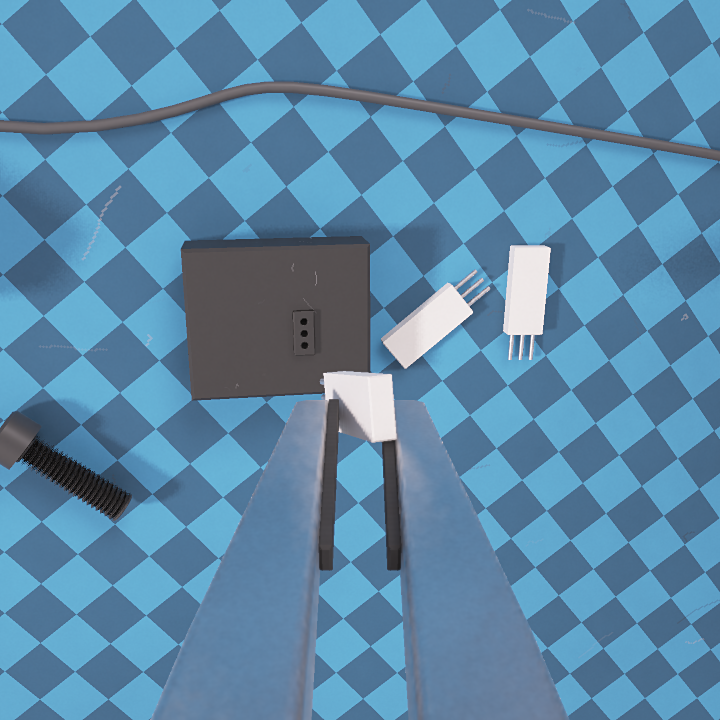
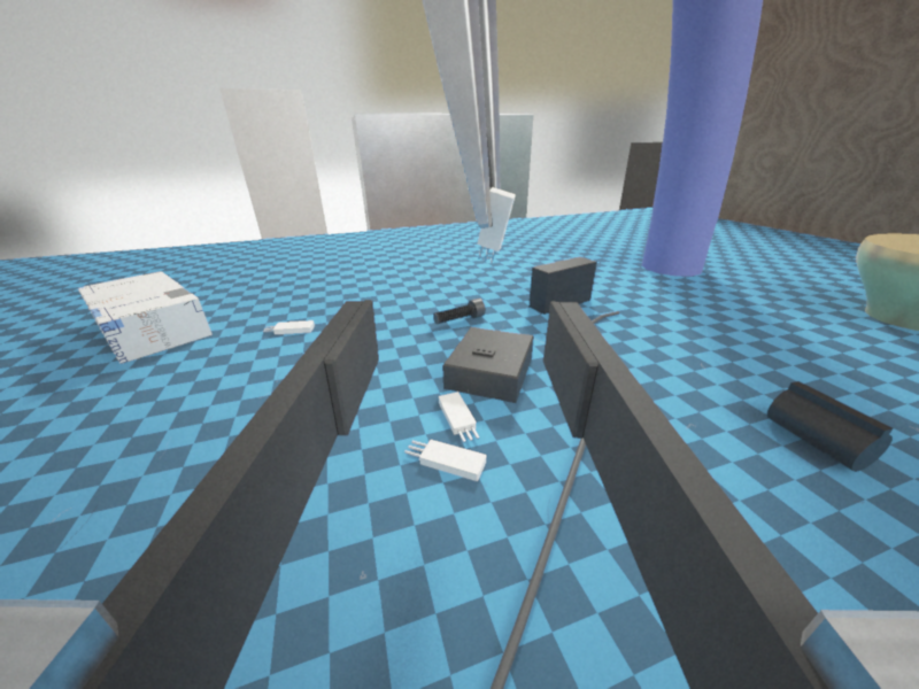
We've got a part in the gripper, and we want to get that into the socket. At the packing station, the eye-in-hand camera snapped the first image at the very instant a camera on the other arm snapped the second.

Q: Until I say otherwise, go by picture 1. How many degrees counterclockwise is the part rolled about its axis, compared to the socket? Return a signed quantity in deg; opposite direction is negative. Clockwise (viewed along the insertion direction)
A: 0
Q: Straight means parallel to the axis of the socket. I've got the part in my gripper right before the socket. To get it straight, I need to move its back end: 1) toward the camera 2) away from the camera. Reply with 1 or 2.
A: 2
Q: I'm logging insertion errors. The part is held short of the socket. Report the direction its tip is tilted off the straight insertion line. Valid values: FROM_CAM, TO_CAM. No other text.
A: FROM_CAM
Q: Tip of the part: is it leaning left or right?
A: Left.
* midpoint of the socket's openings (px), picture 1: (304, 333)
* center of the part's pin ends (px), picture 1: (324, 397)
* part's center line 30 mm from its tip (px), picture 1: (370, 406)
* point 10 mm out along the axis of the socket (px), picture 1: (307, 343)
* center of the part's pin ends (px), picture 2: (485, 261)
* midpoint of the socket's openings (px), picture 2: (483, 350)
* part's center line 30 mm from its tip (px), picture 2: (499, 206)
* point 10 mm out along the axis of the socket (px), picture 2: (484, 335)
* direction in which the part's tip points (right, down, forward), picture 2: [-0.17, 0.70, 0.69]
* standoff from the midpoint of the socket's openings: 55 mm
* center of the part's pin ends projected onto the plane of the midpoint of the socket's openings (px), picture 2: (483, 350)
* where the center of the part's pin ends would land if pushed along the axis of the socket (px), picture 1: (304, 334)
